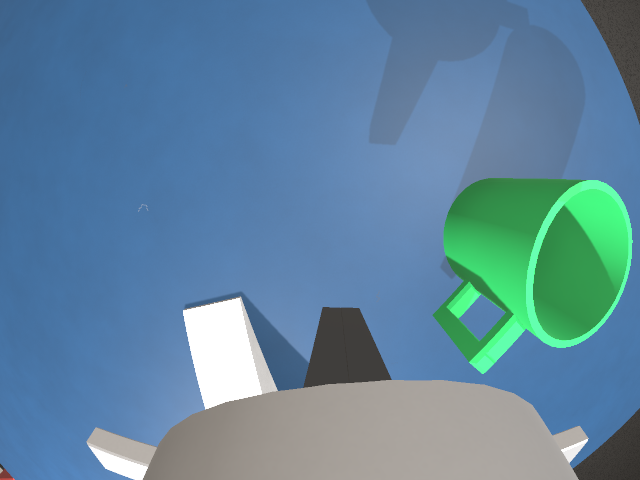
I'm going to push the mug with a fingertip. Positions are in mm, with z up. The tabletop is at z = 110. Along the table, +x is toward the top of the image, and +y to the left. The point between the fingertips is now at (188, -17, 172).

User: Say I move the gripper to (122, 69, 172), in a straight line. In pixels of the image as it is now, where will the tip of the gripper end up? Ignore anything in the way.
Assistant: (172, 417)

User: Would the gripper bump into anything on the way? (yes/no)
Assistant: no
